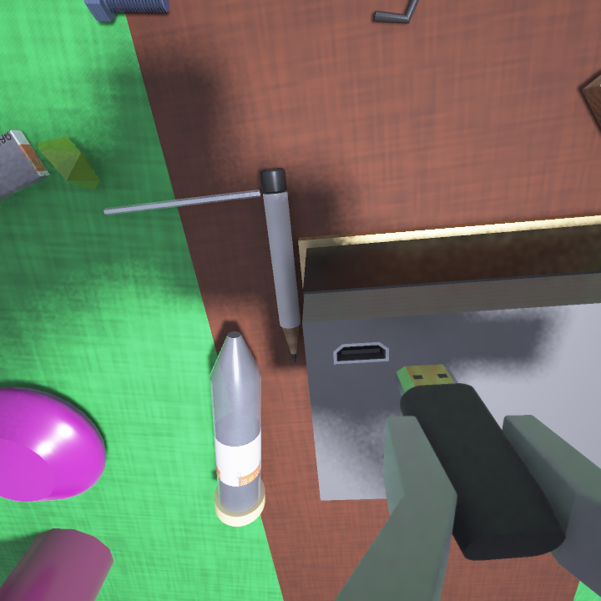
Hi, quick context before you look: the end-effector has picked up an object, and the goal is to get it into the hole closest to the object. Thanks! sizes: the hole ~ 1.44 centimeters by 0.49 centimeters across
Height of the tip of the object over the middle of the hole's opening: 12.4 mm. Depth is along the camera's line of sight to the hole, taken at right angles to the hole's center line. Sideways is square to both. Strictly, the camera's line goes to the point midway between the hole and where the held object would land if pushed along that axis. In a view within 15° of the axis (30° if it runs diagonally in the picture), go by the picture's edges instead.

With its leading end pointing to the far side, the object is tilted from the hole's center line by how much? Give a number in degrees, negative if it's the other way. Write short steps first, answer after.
Leading end at (422, 371)
30 mm back along its center line: (482, 485)
If it were straight, that would be at (471, 471)
The difference has a component of 18.7 px to the far side
At about 3.85 px/mm, that's 18.7 / 3.85 = 4.9 mm
Its rear end leans asin(4.9 / 30) = 9° that way, so its leading end points to the near side
So: -9
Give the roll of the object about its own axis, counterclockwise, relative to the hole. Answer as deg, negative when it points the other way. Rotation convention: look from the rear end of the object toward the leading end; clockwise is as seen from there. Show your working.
Across its leading end, its midline runs from (395, 372) to (448, 369)
Matched to the hole, that would run from (395, 374) to (449, 368)
So it's rolled about 5° clockwise
So: -5
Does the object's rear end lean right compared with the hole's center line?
Yes
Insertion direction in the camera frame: [0.04, -0.40, 0.92]
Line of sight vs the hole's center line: 33°
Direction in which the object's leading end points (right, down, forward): [-0.06, -0.52, 0.85]
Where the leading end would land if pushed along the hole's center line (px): (409, 345)
